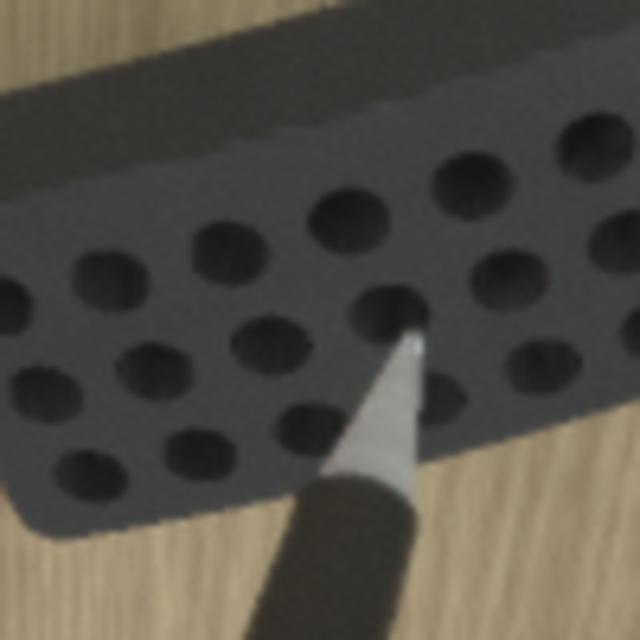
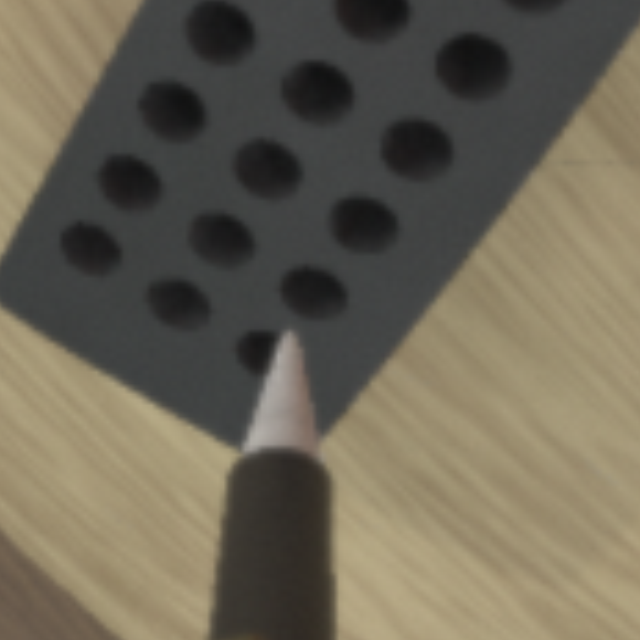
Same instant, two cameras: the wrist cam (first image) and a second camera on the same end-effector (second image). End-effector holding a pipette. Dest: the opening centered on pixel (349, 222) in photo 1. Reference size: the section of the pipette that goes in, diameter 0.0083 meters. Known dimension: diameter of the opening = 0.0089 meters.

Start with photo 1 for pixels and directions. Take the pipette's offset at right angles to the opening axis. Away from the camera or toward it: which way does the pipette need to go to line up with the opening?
toward

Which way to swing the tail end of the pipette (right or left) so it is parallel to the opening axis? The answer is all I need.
Right

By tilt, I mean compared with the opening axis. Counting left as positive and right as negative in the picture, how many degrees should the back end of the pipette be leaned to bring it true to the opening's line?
-13°

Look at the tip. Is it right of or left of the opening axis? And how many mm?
Right, 5 mm

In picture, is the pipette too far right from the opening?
Yes

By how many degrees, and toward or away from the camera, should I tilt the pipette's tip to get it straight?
5 degrees, toward the camera.

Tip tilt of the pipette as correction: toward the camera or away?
As correction, the tip should be tilted 5° toward the camera.
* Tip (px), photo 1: [412, 339]
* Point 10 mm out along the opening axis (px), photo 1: [354, 273]
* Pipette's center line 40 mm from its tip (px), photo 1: [325, 612]
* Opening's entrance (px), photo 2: [363, 225]
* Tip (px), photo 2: [290, 338]
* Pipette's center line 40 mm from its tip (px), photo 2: [276, 565]
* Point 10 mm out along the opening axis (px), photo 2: [346, 269]
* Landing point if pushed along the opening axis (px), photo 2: [331, 240]
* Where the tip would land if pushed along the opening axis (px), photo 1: [396, 226]

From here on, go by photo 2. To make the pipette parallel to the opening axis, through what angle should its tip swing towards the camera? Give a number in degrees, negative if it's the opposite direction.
10

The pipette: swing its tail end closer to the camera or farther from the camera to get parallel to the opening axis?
Farther
